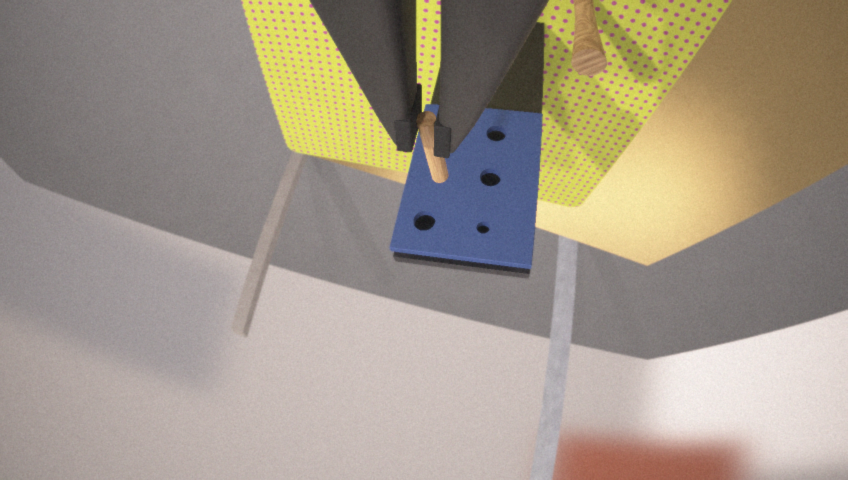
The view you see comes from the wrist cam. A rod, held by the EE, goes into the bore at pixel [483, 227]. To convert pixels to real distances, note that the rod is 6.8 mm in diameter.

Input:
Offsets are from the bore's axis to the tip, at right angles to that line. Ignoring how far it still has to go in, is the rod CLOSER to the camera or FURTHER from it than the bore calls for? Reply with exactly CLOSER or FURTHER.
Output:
CLOSER
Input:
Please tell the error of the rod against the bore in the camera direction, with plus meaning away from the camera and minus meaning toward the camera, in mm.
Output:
-5.1 mm
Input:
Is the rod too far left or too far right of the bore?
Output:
left
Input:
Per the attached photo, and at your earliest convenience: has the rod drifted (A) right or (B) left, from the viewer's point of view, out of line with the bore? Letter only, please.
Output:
B
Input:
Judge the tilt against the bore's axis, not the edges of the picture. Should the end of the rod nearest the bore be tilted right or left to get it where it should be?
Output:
left
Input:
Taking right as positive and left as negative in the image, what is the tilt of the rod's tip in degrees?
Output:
2°
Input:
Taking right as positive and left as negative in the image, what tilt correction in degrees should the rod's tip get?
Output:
-2°
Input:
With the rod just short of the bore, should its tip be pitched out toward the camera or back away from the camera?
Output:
Out toward the camera
